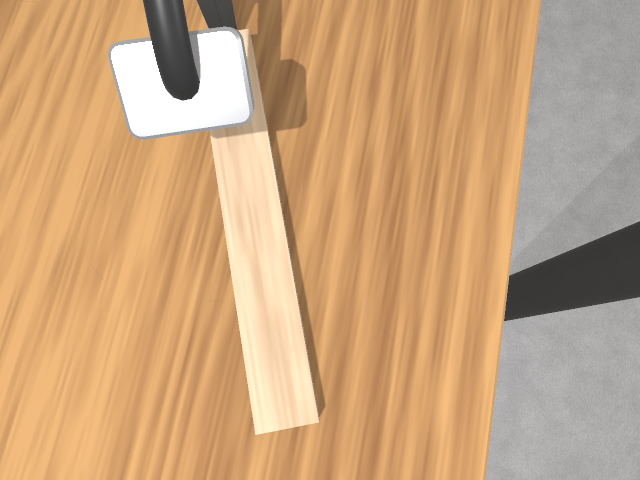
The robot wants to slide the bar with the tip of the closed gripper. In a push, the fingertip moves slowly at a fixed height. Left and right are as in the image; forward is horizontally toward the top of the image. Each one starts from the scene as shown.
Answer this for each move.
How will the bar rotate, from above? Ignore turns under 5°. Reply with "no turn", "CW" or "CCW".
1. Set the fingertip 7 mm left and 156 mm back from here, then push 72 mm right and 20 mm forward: CCW
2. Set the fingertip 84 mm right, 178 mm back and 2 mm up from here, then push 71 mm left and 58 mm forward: no turn
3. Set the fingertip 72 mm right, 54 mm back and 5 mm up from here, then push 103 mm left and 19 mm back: CCW
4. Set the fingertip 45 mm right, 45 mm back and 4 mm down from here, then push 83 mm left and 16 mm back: CCW
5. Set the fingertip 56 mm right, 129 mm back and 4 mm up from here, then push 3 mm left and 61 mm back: no turn
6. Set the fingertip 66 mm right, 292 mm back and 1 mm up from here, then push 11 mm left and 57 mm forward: no turn
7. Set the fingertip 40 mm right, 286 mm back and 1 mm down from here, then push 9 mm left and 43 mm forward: no turn
